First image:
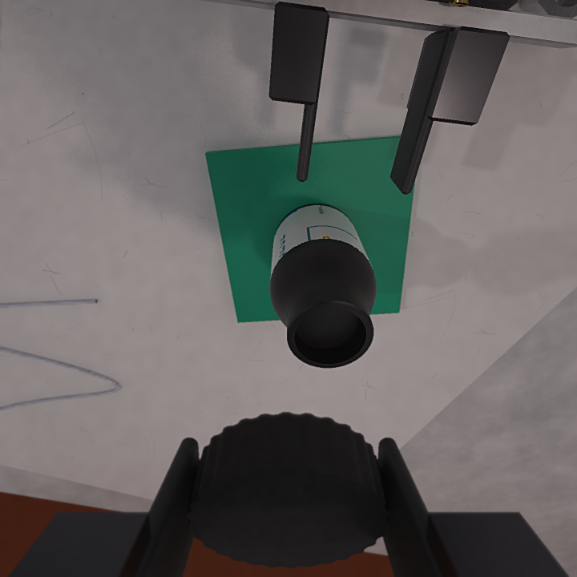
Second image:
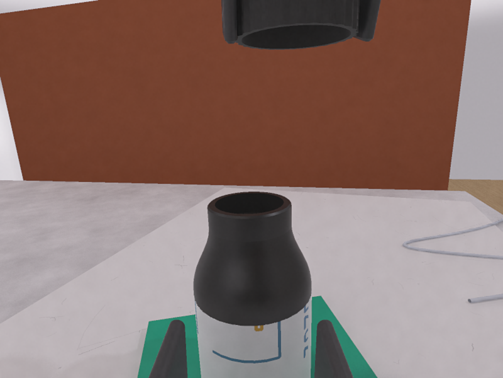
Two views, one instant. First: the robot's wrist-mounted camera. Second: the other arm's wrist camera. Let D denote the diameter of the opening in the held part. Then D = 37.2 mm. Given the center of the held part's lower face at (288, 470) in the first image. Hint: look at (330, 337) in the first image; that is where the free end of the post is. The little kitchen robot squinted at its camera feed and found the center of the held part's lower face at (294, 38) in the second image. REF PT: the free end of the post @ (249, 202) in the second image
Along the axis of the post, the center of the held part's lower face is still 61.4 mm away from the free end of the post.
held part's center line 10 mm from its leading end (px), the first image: (288, 516)
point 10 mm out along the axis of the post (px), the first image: (333, 354)
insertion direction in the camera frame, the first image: [0.00, -0.52, 0.85]
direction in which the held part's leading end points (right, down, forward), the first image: [0.00, -0.52, 0.85]
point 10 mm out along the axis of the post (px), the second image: (248, 179)
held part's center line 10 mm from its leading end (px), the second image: (294, 6)
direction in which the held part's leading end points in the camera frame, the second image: [0.04, 0.97, 0.24]
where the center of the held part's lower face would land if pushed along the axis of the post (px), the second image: (295, 207)
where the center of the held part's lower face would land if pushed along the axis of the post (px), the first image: (288, 315)
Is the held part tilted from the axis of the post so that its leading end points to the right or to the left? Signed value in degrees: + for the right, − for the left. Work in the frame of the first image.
0
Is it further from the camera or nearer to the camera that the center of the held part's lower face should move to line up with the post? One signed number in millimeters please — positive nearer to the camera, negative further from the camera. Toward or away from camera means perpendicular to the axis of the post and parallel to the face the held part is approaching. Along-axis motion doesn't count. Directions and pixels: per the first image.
-13
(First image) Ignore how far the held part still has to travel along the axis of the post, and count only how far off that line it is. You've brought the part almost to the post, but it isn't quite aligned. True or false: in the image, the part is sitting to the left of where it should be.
True
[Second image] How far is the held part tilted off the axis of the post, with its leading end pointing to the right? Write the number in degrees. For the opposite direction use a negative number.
0
